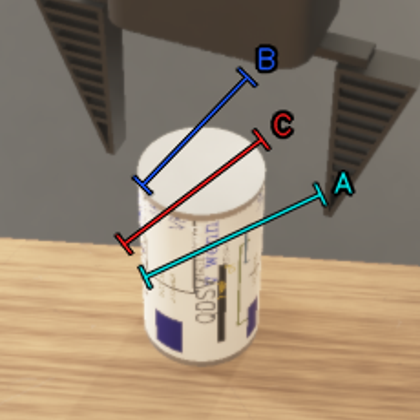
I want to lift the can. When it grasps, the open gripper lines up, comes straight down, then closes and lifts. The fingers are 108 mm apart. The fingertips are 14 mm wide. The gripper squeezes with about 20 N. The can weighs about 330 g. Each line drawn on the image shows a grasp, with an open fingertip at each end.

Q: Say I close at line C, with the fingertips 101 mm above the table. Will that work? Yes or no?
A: Yes
